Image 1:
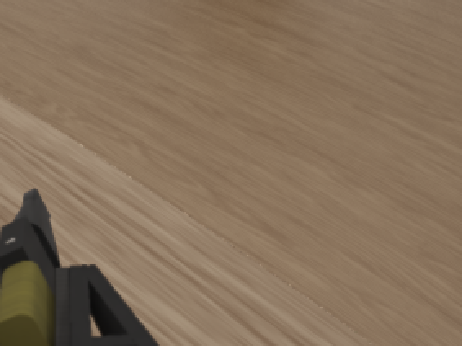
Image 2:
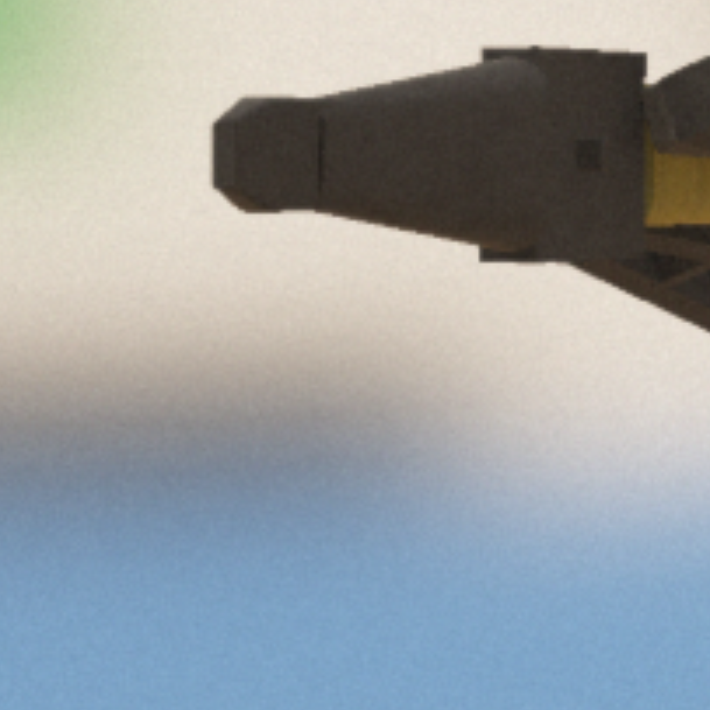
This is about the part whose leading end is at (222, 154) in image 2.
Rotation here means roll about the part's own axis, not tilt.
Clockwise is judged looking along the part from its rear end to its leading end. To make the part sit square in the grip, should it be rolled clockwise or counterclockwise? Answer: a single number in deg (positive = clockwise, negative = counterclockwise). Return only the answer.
22
